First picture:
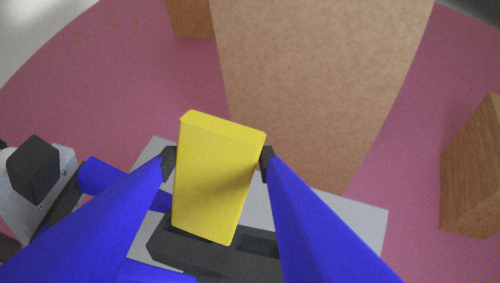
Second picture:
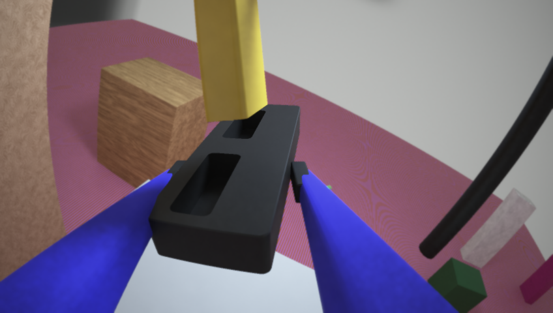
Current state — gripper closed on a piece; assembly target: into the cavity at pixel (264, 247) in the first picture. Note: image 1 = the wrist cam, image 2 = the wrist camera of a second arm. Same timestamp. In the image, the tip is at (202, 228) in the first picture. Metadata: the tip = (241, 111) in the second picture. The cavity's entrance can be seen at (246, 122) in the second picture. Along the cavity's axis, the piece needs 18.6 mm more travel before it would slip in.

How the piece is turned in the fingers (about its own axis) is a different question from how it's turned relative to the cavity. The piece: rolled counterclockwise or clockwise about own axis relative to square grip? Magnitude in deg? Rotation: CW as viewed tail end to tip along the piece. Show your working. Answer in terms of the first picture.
Across its tip, its midline runs from (174, 217) to (232, 238)
Square in the fingers, that would run from (172, 222) to (233, 232)
So it's rolled about 14° clockwise
=> clockwise, 14°
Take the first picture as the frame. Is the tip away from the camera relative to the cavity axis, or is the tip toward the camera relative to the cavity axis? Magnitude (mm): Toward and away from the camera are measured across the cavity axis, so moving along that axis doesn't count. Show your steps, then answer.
The first picture: tip at (202, 228), cavity at (264, 247)
The second picture: tip at (241, 111), cavity at (246, 122)
Let g be the gap along the axis, d the offset away from the first picture's camera, and s the offset to the right in the first picture
s ≈ -36.4 mm
In the first picture it looks 6.0 mm out along the axis: 0.53 g + 0.83 d + 0.18 s = 6.0
In the second picture it looks 3.8 mm out along the axis: 0.93 g - 0.02 d + 0.37 s = 3.8
Solving: g = 18.6 mm, d = 3.2 mm
=> away, 3.2 mm
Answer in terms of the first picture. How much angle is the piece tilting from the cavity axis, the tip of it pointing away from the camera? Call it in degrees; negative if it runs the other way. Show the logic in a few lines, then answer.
If it were straight, the piece would be seen about 37° from end-on
It's seen about 39° from end-on
Its tail end leans 39 - 37 = 2° away from the camera, so its tip points toward the camera
=> -2
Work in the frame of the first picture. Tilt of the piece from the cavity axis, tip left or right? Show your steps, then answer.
Tip at (202, 228)
50 mm back along its center line: (216, 159)
If it were straight, that would be at (191, 161)
The difference has a component of 24.8 px right
At about 2.22 px/mm, that's 24.8 / 2.22 = 11.2 mm
Its tail end leans asin(11.2 / 50) = 13° that way, so its tip points left
=> left
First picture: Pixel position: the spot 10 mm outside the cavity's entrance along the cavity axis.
(265, 238)
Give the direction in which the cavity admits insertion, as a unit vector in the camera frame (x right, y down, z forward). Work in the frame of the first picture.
[-0.02, 0.83, 0.55]
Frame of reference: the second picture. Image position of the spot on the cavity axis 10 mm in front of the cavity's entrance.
(245, 103)
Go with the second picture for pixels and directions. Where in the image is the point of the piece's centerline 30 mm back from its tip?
(232, 24)
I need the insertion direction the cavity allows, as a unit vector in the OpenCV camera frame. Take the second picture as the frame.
[0.01, 0.88, 0.47]
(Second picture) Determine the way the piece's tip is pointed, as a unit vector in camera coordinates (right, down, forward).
[0.09, 0.96, 0.27]
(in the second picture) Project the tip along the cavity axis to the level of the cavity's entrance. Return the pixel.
(244, 159)
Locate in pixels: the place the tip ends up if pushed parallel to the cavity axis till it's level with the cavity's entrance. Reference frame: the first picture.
(206, 245)
